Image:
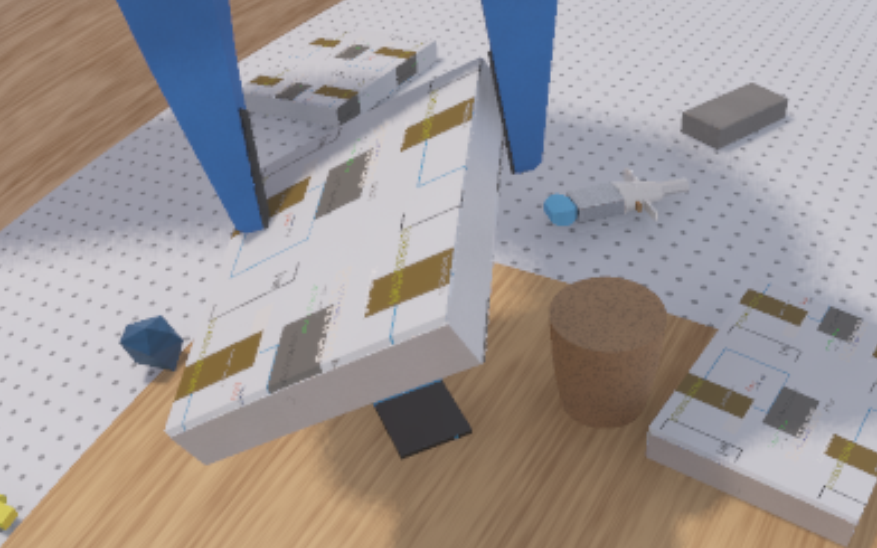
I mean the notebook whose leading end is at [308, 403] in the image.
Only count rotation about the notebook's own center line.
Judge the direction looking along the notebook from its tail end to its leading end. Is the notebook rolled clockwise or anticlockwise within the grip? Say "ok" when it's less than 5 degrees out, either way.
Clockwise
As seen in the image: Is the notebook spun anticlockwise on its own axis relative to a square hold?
Yes
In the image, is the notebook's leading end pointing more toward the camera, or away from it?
Toward
